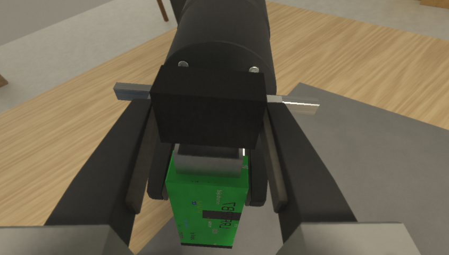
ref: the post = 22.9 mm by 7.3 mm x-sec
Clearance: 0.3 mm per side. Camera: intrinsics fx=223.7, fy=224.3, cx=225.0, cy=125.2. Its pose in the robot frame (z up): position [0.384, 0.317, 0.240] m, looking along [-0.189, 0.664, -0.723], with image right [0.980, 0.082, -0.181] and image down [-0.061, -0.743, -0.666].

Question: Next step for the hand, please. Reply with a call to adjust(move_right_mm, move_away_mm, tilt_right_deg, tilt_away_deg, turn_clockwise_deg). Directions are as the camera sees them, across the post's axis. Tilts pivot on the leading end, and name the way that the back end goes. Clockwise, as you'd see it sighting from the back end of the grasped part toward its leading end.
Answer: adjust(-0.1, 0.1, 0, 0, 0)
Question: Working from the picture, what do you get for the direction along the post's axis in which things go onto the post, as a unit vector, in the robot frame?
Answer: [-0.24, -0.03, -0.97]
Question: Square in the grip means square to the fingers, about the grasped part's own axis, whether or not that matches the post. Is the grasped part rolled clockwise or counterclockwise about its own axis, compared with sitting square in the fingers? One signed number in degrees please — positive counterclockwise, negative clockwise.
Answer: -5
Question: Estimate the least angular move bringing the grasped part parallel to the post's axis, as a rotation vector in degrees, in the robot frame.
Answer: [0, 0, 0]
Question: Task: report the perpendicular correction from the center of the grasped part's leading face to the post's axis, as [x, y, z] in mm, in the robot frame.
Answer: [-0.1, 0.1, 0.0]
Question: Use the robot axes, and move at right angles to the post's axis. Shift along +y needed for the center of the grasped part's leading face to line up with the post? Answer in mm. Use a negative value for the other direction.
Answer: 0
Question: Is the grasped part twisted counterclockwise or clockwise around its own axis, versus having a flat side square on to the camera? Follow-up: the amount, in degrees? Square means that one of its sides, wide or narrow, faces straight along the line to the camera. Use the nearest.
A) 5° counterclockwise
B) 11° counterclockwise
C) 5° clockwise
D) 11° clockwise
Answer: C
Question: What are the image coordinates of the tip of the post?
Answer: (209, 148)
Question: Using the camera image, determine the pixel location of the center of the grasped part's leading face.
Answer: (209, 131)
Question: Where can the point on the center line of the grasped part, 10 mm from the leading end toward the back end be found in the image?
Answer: (210, 107)
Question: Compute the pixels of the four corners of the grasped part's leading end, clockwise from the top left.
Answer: (169, 115), (253, 121), (254, 150), (161, 143)
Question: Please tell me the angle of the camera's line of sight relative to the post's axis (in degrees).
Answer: 37
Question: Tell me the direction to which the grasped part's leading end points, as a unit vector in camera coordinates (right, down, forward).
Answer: [-0.06, 0.68, 0.73]
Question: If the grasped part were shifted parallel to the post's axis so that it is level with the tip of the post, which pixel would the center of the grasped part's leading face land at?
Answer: (209, 148)
